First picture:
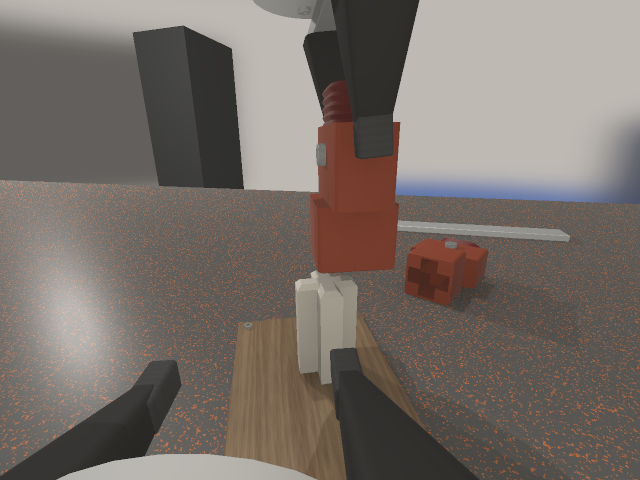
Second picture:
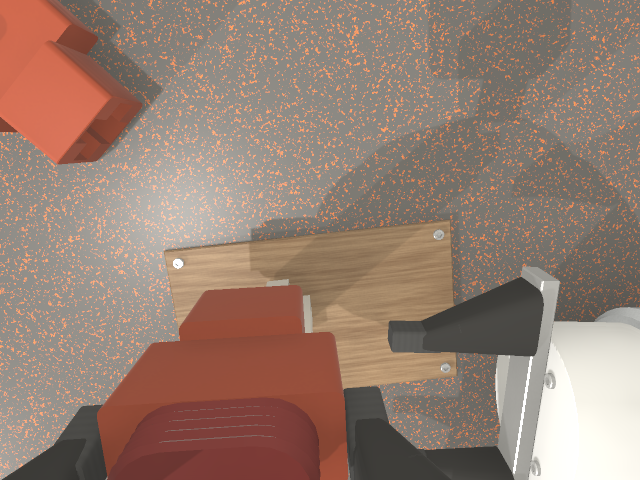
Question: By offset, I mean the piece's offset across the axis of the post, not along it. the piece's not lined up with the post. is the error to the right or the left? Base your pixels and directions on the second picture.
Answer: to the left
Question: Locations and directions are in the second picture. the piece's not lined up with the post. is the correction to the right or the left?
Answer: to the right
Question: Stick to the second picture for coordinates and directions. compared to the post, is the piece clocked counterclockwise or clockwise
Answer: clockwise
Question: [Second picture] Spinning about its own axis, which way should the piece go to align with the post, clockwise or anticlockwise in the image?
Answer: It should go anticlockwise.
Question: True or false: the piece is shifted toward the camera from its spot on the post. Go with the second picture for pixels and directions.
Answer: True
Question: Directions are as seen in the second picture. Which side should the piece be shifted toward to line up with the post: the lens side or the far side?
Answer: the far side
